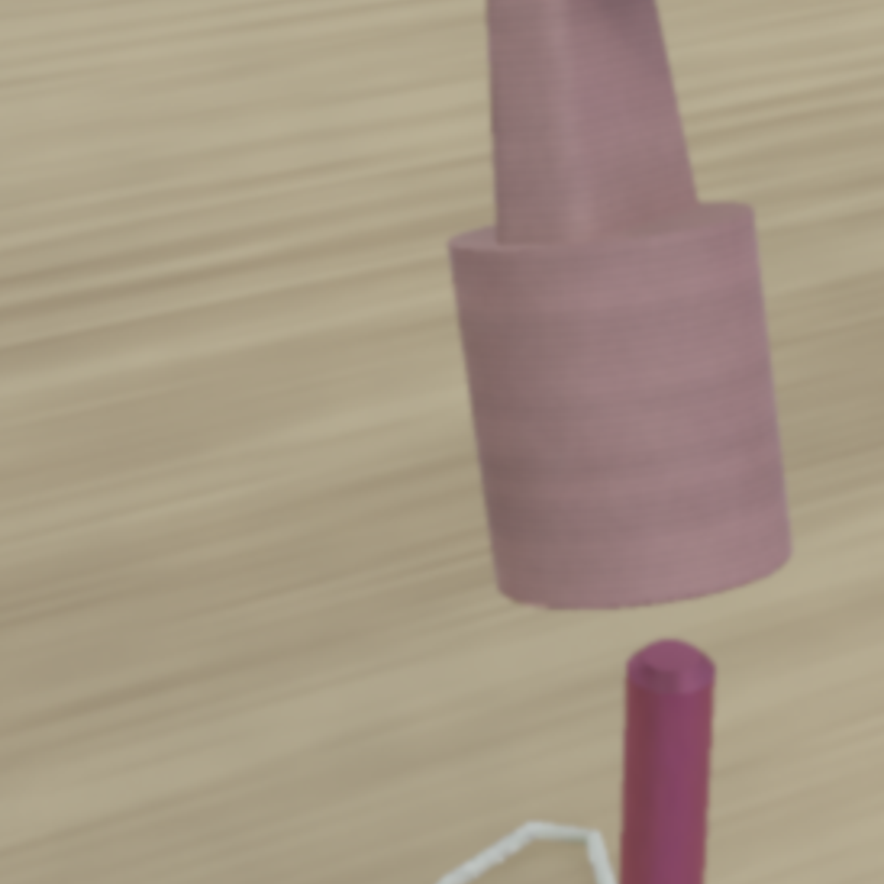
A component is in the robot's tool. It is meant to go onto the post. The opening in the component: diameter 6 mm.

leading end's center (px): x=645, y=572
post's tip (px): x=671, y=655
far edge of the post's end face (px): x=671, y=638
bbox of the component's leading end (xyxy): [498, 536, 793, 611]
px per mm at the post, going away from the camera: 9.3
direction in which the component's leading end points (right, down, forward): [0.10, 0.95, 0.28]
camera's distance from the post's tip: 18.1 cm
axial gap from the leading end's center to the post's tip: 8 mm
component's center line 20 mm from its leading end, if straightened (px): x=656, y=262
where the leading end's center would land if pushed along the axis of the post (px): x=642, y=681
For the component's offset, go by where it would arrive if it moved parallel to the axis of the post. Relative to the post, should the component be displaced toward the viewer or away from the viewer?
Away from the viewer
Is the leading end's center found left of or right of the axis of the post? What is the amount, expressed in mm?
left, 2 mm
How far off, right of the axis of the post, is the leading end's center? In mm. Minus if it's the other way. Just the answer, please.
-2
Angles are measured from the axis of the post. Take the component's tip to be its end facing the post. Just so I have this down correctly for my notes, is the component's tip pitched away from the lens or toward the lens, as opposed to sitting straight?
Toward
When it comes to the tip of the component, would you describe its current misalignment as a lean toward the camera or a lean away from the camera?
Toward
